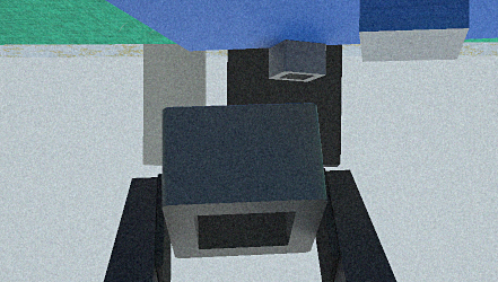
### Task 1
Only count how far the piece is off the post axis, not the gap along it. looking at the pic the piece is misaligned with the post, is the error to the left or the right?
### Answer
to the left
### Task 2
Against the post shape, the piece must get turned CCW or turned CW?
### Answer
CCW
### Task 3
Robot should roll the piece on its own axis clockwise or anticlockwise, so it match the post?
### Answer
anticlockwise
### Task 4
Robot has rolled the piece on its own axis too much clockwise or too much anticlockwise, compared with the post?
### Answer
clockwise
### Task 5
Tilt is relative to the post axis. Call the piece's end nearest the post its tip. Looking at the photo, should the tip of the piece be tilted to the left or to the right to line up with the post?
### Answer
To the right.
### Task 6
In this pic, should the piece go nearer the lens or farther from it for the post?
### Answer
Nearer
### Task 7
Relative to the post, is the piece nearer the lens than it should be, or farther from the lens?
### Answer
Farther
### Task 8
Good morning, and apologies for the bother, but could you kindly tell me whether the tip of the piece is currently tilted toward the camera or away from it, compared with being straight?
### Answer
Away
